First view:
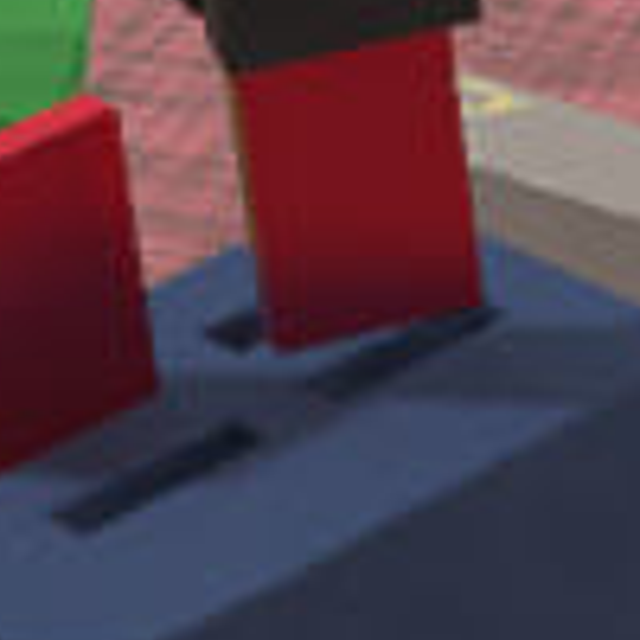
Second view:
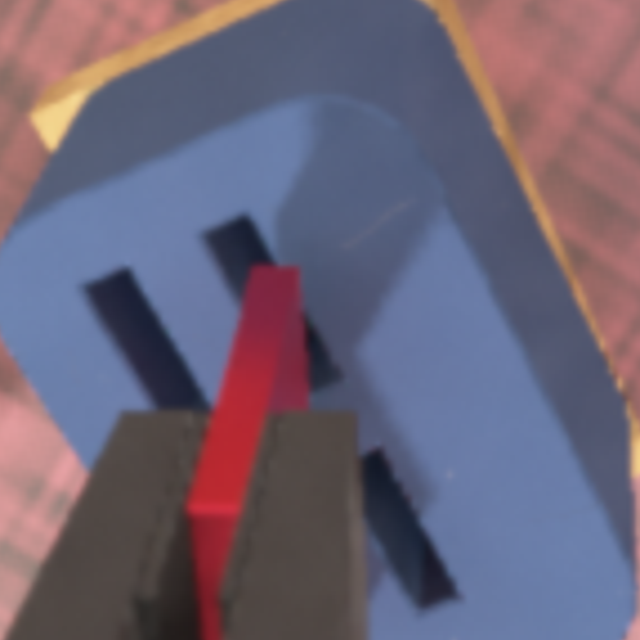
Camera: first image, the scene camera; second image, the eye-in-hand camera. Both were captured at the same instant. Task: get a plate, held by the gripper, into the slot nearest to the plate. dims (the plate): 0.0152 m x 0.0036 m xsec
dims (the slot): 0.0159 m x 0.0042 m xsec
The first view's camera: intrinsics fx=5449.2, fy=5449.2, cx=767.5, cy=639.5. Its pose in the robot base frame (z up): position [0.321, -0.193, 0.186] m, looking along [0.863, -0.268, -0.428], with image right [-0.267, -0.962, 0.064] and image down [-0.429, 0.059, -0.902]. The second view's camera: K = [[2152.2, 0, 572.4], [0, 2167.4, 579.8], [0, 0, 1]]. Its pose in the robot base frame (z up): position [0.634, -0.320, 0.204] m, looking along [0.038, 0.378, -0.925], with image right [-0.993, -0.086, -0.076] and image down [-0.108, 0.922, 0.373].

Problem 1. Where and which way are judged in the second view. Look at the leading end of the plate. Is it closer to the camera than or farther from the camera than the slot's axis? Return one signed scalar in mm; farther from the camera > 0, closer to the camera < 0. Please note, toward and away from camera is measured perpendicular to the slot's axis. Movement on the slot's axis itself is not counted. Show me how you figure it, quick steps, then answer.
The second view: tip at (283, 354), slot at (272, 310)
The first view: tip at (374, 320), slot at (406, 345)
Let g be the gap along the axis, d the offset away from the second view's camera, and s the offset to the right in the second view
s ≈ 1.7 mm
In the second view it looks 3.0 mm out along the axis: 0.43 g + 0.9 d - 0.01 s = 3.0
In the first view it looks 2.0 mm out along the axis: 0.87 g + 0.04 d - 0.49 s = 2.0
Solving: g = 3.2 mm, d = 1.8 mm
Final answer: 1.8
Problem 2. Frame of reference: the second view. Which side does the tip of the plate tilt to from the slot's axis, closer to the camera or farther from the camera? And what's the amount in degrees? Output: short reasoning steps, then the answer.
If it were straight, the plate would be seen about 27° from end-on
It's seen about 27° from end-on
Its back end leans 27 - 27 = 0°
Final answer: 0°
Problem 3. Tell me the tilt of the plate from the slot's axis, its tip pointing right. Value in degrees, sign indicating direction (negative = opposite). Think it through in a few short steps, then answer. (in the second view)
Tip at (283, 354)
10 mm back along its center line: (269, 414)
If it were straight, that would be at (268, 412)
The difference has a component of 2.1 px right
At about 13.44 px/mm, that's 2.1 / 13.44 = 0.2 mm
Its back end leans asin(0.2 / 10) = 1° that way, so its tip points left
Final answer: -1
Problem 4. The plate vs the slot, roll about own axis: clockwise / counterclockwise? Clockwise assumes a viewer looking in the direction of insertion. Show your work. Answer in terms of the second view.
Across its tip, its midline runs from (260, 354) to (305, 354)
Matched to the slot, that would run from (263, 362) to (303, 345)
So it's rolled about 24° clockwise
Final answer: clockwise
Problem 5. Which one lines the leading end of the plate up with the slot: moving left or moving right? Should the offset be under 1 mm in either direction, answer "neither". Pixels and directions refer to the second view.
left
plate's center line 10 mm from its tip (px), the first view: (357, 195)
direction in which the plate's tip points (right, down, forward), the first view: [0.08, 0.83, 0.55]
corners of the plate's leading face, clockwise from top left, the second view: (253, 265), (299, 265), (312, 438), (268, 439)
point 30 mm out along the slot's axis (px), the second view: (220, 497)
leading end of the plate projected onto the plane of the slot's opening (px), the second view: (287, 336)
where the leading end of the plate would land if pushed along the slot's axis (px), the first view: (379, 359)
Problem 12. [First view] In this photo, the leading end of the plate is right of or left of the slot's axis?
left
